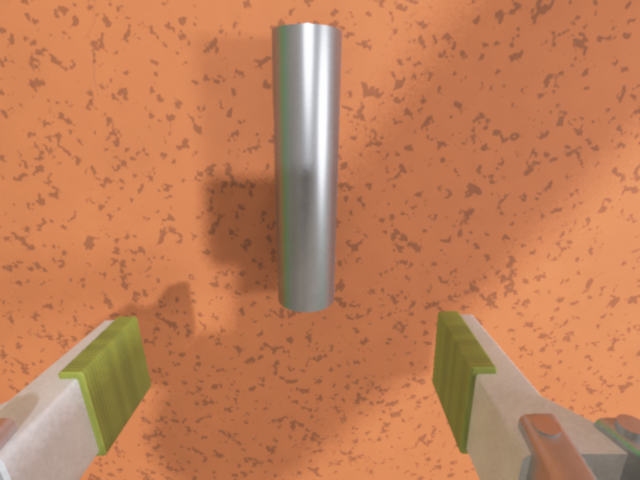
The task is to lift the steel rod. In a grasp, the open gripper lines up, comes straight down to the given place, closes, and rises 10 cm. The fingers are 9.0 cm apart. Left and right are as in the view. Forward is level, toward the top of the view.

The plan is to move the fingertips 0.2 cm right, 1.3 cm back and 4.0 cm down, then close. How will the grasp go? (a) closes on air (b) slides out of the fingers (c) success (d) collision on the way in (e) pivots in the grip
a
